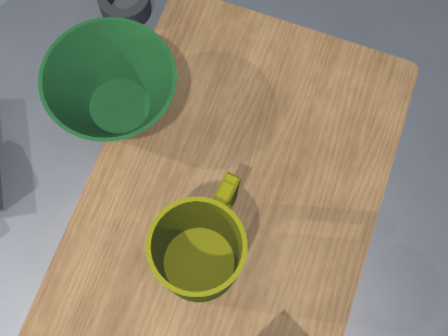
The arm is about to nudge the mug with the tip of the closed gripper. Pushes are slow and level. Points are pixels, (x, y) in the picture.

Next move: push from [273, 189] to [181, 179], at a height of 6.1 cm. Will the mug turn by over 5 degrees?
Yes
